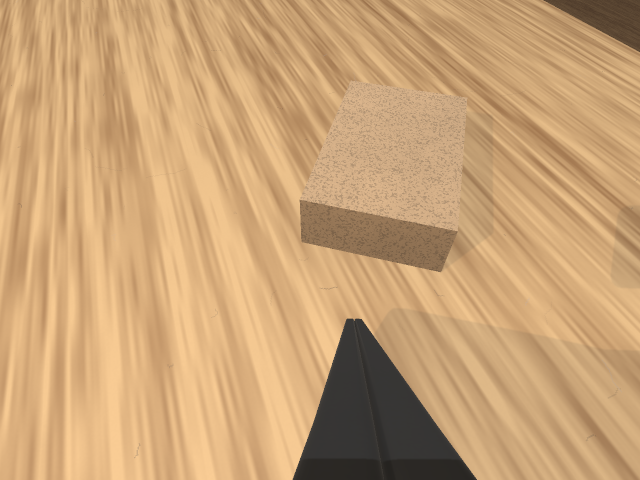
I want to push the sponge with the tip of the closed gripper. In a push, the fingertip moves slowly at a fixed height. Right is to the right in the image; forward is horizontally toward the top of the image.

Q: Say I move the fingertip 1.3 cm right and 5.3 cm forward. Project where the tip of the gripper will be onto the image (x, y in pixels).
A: (378, 216)

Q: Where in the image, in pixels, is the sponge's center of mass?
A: (390, 164)

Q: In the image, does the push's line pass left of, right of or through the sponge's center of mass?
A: Through it

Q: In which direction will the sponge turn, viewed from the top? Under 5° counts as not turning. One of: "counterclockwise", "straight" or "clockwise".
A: straight
